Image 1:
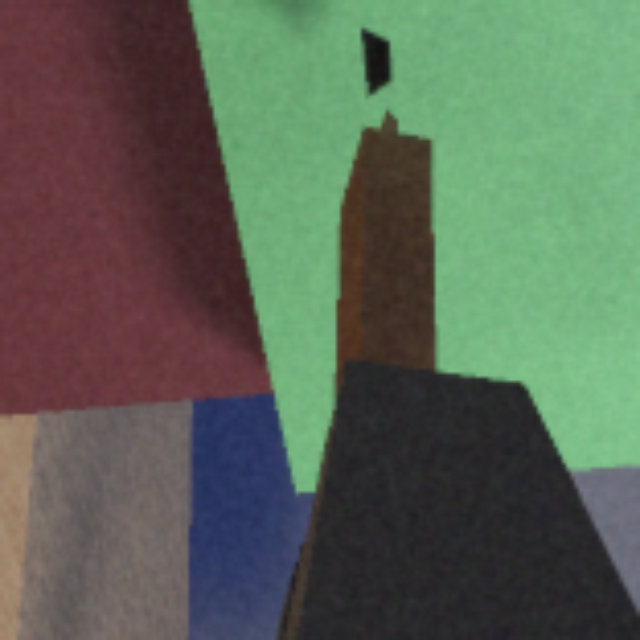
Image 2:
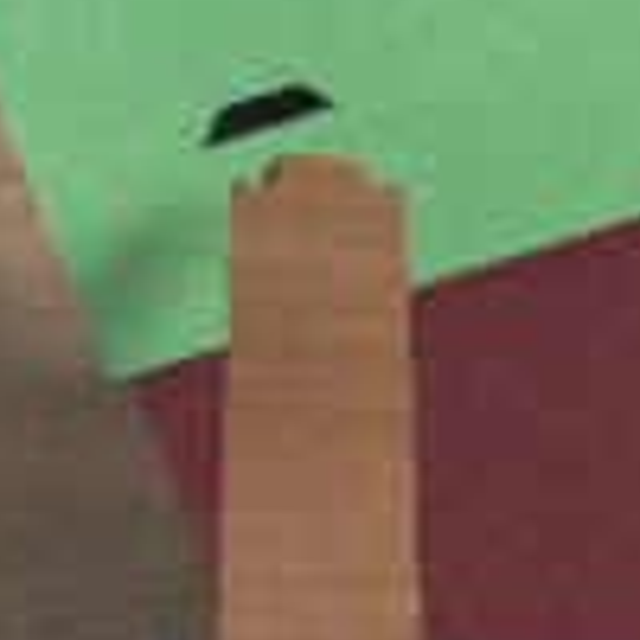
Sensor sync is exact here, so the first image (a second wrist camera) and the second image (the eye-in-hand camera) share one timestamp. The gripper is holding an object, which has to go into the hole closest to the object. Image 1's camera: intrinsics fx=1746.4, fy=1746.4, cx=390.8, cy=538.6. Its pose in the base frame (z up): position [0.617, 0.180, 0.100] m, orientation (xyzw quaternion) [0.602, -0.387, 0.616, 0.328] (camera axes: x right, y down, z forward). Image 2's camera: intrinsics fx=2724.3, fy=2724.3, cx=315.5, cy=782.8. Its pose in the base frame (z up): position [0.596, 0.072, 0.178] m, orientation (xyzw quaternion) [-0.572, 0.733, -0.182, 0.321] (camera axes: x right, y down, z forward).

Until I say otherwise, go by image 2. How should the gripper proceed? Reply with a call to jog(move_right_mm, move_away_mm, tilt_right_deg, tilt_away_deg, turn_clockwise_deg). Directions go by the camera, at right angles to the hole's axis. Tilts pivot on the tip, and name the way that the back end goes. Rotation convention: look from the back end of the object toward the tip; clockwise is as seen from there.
jog(-1.9, 0.3, 9, -4, -17)
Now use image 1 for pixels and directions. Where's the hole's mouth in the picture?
[377, 62]
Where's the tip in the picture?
[385, 135]
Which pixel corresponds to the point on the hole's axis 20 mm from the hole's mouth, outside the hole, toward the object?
[393, 265]
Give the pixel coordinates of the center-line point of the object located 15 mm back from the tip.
[384, 269]
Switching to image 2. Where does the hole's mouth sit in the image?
[265, 111]
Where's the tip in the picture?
[316, 163]
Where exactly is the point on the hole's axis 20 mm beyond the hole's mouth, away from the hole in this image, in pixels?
[319, 350]
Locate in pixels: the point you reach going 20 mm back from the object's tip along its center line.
[316, 448]
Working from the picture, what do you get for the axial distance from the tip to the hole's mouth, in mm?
5.8
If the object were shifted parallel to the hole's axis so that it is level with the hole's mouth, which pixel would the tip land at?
[300, 98]
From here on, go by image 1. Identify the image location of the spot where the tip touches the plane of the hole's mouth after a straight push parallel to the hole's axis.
[380, 79]
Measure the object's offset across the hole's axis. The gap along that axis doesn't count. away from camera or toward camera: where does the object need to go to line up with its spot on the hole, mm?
toward camera, 1.9 mm
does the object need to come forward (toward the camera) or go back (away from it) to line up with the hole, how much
forward, 1.9 mm
